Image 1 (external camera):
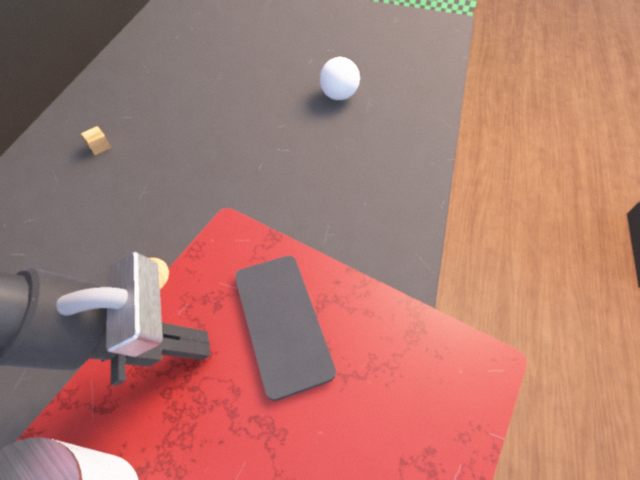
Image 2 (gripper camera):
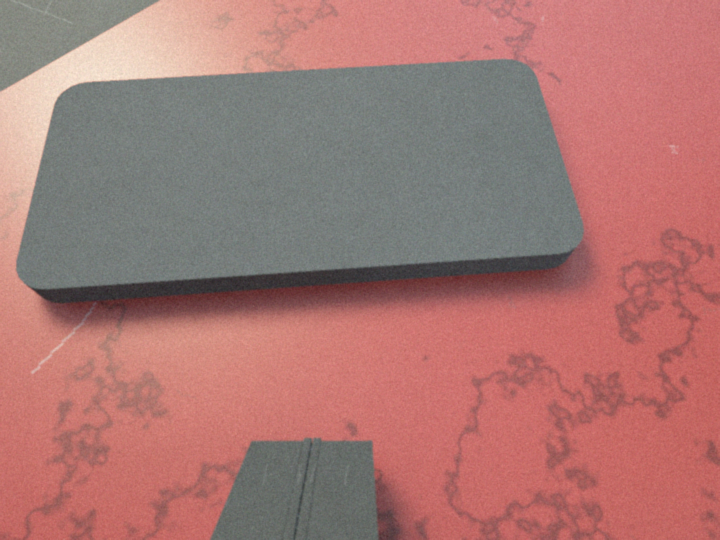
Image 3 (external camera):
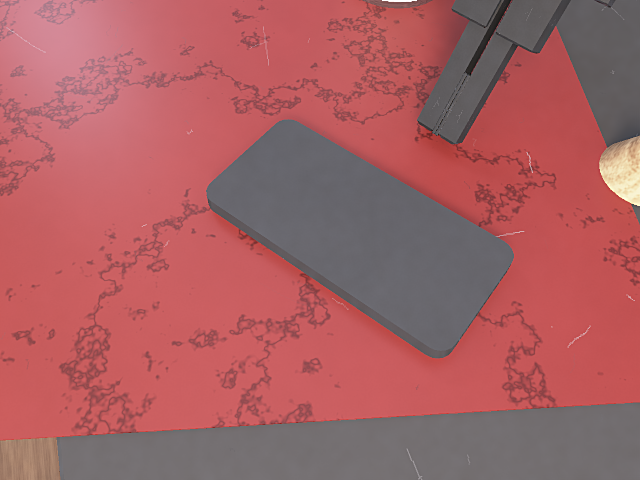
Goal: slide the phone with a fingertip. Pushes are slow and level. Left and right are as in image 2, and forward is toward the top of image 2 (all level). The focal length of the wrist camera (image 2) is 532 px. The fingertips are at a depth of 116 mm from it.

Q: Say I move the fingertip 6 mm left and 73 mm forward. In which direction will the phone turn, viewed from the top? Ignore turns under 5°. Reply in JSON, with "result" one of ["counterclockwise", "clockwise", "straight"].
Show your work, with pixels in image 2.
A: The push goes from (313, 460) to (302, 187).
In image 2, it goes mostly up.
The center of mass is at (303, 169).
The push's line passes through the center of mass.
Pushing up, through the center of mass, slides it with almost no turn.
Answer: {"result": "straight"}
